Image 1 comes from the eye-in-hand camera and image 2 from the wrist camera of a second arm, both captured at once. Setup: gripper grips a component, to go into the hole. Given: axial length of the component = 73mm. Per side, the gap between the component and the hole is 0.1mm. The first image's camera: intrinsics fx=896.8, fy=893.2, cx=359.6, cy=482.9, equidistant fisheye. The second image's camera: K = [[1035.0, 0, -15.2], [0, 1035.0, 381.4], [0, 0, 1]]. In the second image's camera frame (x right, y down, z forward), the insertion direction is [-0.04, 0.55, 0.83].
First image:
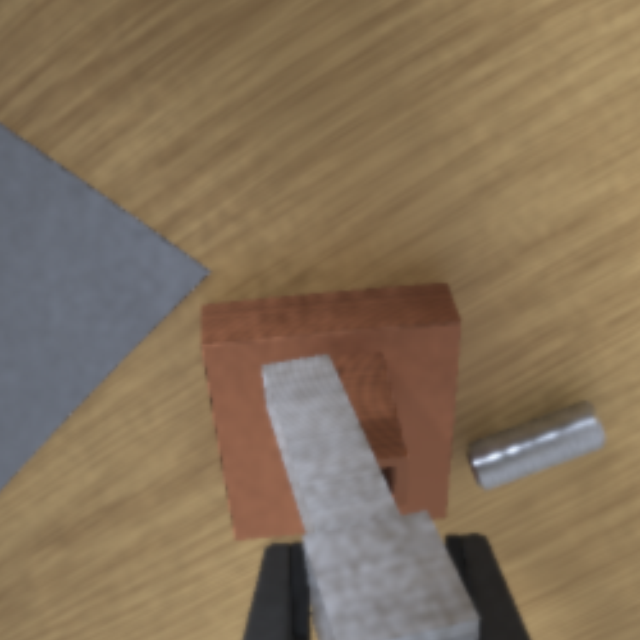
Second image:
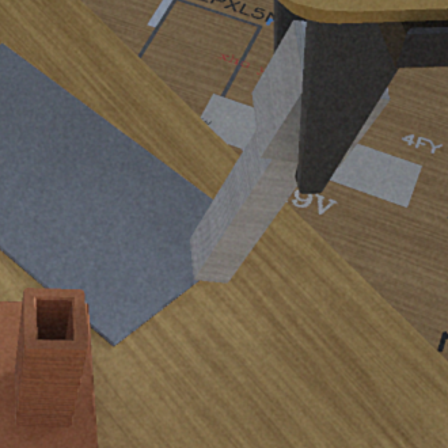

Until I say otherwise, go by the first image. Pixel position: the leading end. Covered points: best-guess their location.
[296, 378]
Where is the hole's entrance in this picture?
[365, 485]
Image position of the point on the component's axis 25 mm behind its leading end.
[325, 457]
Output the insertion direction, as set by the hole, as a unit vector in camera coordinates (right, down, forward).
[-0.13, -0.72, 0.69]
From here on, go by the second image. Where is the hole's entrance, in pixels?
[55, 318]
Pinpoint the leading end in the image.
[207, 262]
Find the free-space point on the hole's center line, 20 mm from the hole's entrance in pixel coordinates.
[63, 267]
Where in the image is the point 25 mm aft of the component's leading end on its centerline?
[245, 204]
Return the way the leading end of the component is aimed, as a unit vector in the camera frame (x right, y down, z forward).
[-0.16, 0.43, 0.89]
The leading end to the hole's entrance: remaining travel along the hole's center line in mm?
8 mm
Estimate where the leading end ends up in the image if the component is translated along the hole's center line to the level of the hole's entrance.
[201, 280]
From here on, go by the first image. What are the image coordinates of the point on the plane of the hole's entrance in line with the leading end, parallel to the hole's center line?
[293, 353]
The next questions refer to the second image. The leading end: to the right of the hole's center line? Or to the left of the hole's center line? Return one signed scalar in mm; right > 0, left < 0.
34
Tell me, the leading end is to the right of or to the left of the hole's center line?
Right
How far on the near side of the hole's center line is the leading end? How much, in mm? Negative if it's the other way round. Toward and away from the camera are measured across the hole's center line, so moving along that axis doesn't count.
-23
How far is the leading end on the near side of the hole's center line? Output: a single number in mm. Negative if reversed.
-23
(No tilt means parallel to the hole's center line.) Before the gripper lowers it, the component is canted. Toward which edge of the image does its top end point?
Right
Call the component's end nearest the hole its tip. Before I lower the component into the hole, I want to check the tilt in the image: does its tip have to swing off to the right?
Yes
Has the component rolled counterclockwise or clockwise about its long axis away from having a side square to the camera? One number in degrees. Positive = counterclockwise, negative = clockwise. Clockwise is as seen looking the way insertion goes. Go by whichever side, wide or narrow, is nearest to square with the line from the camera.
32
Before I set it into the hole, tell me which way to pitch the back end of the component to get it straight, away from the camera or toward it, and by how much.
Away from the camera by 5°
